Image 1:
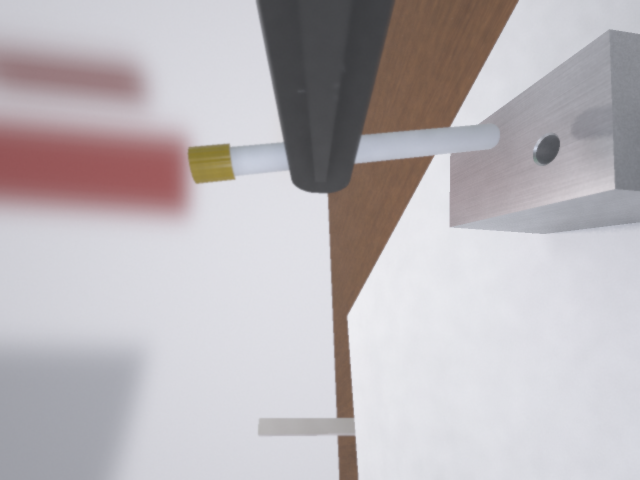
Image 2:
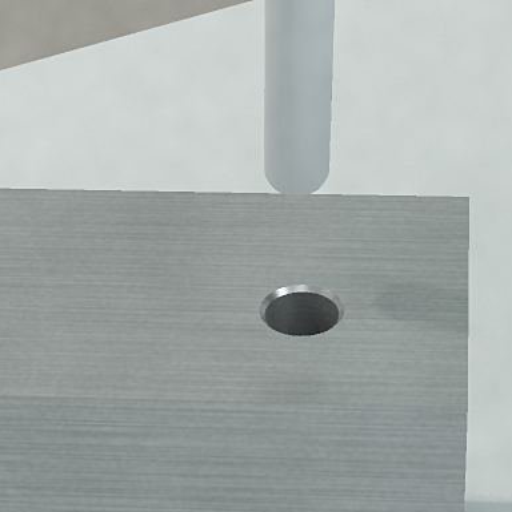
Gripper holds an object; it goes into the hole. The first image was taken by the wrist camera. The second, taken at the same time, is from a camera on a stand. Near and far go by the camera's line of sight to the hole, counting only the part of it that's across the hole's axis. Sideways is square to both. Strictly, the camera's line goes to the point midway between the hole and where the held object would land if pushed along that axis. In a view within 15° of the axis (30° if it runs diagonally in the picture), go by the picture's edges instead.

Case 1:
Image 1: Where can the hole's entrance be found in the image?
(545, 149)

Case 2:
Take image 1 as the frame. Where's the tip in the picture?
(491, 136)

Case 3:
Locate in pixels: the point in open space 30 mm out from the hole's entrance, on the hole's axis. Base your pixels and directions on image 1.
(460, 140)

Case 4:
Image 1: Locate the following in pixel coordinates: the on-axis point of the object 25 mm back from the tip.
(421, 143)

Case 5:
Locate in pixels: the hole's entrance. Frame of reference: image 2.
(301, 310)

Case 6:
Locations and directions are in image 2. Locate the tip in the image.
(296, 174)

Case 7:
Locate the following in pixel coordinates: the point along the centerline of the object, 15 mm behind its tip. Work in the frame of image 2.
(298, 87)

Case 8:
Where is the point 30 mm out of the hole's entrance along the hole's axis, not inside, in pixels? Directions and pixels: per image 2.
(299, 110)

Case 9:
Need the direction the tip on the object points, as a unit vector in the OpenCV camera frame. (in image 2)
[0.02, 0.65, 0.76]

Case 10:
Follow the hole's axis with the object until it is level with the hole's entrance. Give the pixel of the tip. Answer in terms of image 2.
(298, 296)

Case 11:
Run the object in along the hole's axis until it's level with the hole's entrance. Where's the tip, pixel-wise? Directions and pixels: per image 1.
(544, 141)

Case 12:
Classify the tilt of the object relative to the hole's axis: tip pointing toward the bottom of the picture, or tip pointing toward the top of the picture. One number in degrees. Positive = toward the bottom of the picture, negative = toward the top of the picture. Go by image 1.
-10

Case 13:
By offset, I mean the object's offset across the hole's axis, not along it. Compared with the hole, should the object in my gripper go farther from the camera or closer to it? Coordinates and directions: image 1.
It should go closer to the camera.

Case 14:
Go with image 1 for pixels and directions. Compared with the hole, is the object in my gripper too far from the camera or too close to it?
It's too far from the camera.

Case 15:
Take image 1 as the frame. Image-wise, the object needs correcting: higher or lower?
Lower

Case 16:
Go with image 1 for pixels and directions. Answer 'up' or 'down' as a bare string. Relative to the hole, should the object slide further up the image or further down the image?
down

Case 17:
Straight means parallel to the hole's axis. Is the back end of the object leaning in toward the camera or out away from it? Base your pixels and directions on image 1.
toward

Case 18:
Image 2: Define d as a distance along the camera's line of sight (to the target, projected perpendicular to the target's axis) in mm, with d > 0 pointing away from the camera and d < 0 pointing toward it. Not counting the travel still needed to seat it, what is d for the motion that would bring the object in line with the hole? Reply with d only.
-3

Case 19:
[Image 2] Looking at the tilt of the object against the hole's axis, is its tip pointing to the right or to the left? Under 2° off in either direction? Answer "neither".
neither

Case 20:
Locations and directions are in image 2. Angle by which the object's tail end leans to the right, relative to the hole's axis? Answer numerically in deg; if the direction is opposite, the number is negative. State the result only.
1
